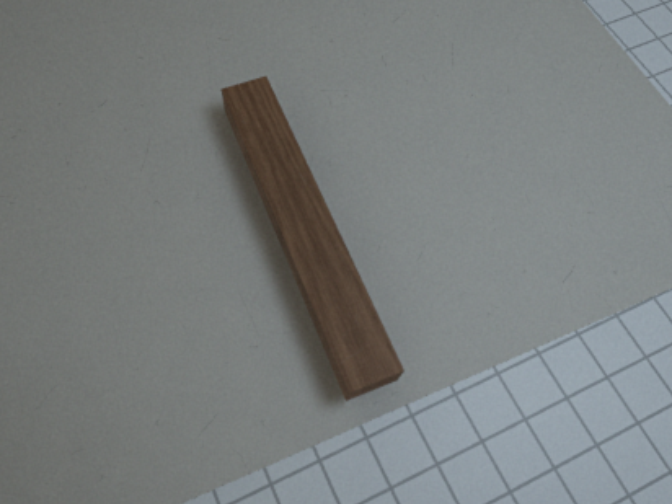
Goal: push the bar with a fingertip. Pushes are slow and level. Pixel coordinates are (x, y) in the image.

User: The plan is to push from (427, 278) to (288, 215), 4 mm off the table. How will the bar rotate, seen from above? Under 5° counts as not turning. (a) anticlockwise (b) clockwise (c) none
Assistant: c
